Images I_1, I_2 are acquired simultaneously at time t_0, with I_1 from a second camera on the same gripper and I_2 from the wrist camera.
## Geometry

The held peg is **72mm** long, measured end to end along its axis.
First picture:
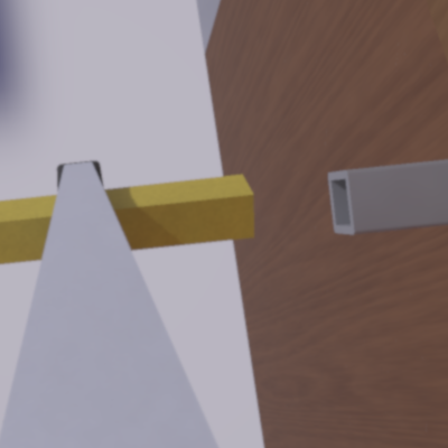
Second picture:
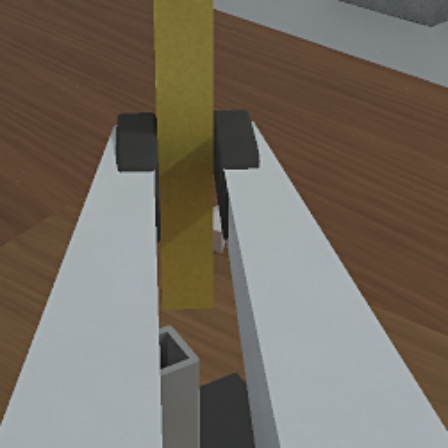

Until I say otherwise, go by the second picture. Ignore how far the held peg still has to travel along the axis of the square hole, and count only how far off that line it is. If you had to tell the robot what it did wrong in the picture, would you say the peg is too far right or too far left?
I'd say it's too far right.
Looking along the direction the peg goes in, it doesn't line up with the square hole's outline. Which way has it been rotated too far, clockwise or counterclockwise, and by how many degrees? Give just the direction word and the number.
clockwise 27
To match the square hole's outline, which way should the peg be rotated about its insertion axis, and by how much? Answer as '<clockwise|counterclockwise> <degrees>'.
counterclockwise 27
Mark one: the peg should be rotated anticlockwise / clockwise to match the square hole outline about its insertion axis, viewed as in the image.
anticlockwise
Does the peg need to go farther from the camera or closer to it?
Farther from the camera, by 7.3 mm.
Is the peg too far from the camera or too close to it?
Too close to the camera, by 7.3 mm.
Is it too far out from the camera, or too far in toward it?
Too far in toward the camera, 7.3 mm.
